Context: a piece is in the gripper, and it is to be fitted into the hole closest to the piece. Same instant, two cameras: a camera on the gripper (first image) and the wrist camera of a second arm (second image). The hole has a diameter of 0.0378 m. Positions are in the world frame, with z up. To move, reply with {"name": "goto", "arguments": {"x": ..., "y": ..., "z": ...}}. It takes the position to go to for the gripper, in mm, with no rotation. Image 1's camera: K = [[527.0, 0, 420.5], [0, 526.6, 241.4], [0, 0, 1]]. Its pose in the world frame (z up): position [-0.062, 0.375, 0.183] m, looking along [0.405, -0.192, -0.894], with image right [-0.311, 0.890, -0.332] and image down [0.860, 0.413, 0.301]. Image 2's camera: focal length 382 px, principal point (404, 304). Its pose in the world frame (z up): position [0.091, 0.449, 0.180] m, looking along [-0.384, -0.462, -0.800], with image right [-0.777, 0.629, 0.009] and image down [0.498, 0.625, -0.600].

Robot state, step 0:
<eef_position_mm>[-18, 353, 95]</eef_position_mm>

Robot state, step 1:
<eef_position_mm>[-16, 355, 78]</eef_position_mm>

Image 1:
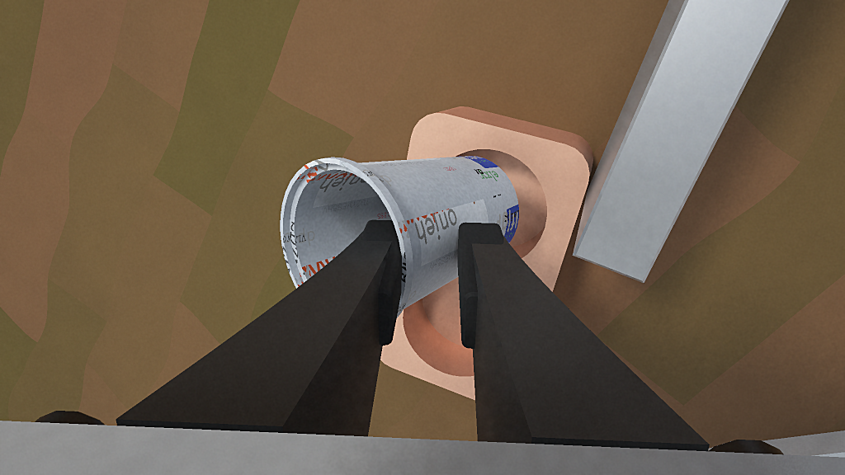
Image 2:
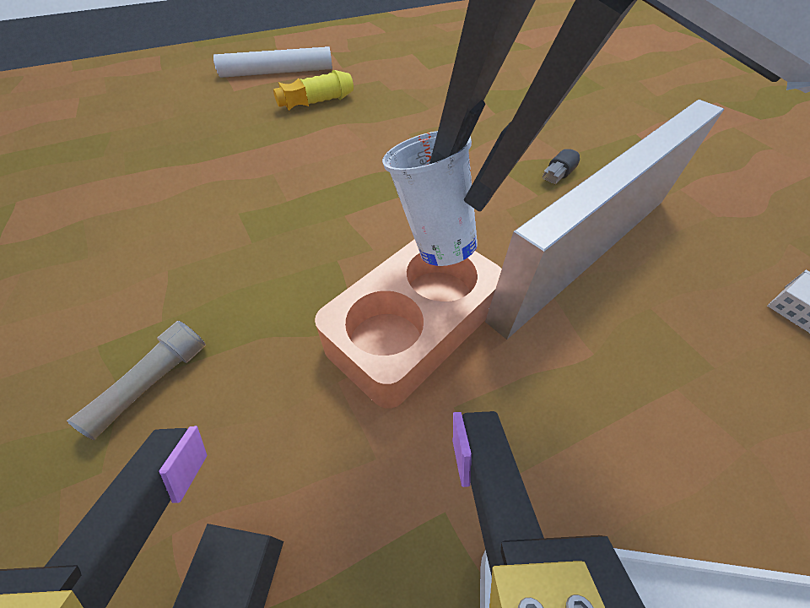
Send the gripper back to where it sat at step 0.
{"name": "goto", "arguments": {"x": -18, "y": 353, "z": 95}}
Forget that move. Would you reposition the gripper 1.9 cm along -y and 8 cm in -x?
{"name": "goto", "arguments": {"x": -96, "y": 336, "z": 78}}
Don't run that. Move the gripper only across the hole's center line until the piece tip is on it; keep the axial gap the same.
{"name": "goto", "arguments": {"x": -12, "y": 357, "z": 78}}
